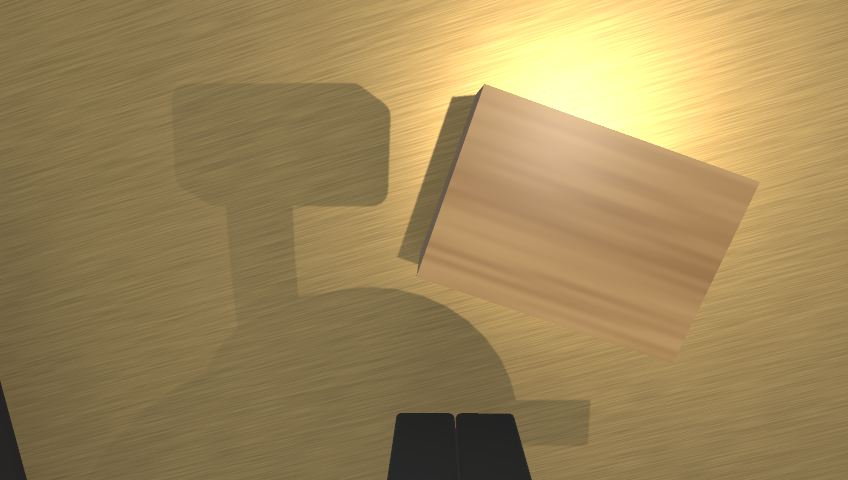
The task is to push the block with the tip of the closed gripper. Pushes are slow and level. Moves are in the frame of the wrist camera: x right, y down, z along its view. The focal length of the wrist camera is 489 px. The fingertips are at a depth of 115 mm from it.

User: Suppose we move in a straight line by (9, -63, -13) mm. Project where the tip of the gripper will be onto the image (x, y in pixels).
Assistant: (501, 151)

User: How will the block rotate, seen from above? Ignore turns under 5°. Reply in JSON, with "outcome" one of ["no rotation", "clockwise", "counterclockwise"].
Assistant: {"outcome": "clockwise"}
